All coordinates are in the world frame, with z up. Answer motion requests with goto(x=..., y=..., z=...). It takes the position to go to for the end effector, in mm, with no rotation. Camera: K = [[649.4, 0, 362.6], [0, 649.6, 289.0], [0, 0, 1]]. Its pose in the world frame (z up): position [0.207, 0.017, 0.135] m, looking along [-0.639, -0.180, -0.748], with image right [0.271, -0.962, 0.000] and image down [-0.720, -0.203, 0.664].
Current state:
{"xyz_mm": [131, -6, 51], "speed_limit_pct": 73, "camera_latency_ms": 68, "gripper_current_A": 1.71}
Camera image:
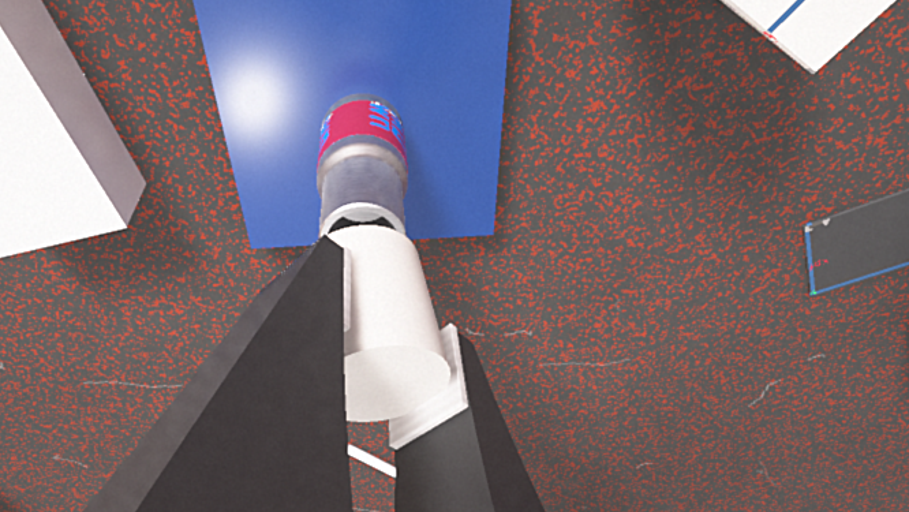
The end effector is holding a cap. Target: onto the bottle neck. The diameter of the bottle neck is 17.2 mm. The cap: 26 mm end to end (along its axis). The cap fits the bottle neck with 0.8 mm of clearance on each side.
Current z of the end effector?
51
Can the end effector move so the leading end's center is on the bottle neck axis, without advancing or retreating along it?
goto(x=131, y=-7, z=51)
